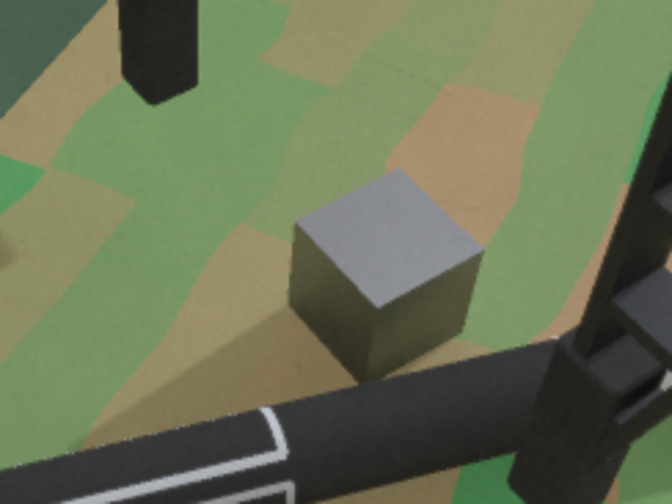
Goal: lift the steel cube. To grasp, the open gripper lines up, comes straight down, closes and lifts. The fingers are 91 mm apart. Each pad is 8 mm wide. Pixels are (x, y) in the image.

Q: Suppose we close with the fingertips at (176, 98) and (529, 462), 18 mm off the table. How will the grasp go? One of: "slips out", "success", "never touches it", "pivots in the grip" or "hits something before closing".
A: success
